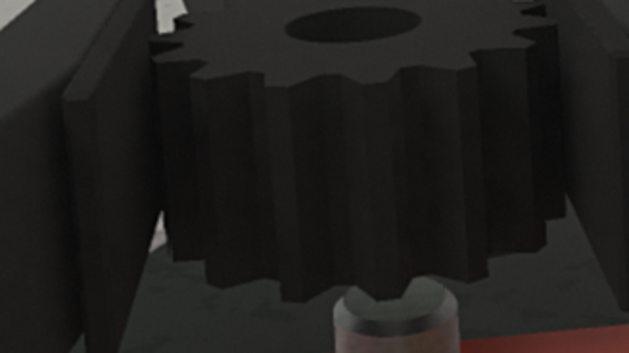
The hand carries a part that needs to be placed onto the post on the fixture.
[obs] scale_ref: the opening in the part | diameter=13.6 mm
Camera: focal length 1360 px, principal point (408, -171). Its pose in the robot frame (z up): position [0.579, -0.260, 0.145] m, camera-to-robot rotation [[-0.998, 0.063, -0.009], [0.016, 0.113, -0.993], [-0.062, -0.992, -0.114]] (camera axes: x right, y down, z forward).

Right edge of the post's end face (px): (445, 292)
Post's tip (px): (394, 297)
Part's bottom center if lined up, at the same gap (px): (388, 209)
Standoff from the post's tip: 0.009 m
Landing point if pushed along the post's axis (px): (371, 298)
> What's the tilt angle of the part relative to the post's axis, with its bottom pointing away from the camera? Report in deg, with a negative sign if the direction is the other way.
0
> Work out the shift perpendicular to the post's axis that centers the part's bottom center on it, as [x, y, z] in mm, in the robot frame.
[-2.3, 0.0, 0.0]
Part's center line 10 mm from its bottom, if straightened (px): (358, 113)
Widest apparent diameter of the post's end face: 102 px
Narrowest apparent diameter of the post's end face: 46 px
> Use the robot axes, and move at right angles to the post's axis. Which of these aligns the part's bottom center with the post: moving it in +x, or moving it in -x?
-x
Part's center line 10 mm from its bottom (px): (358, 113)
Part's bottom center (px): (365, 210)
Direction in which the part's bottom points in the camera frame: [0.06, 0.99, 0.11]
